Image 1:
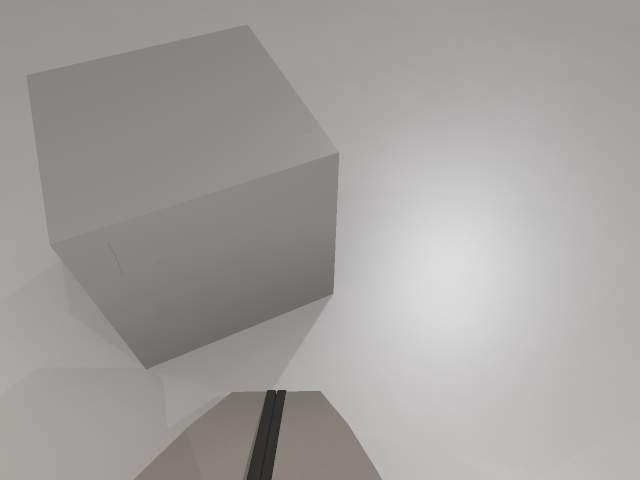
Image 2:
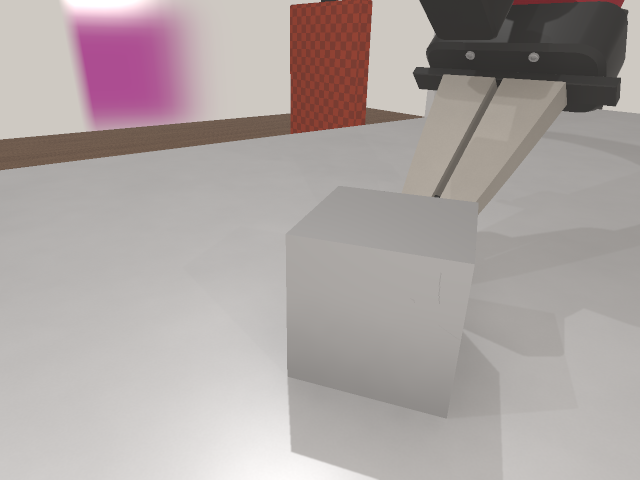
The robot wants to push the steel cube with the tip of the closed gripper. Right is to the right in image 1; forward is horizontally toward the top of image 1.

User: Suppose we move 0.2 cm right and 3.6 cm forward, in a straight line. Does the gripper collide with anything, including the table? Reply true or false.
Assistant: true

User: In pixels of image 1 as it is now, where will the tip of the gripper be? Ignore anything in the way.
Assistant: [292, 271]

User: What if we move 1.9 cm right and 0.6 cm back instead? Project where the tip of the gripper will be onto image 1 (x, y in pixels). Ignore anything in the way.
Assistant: [357, 425]

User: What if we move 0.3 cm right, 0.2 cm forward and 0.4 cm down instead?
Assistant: [289, 396]
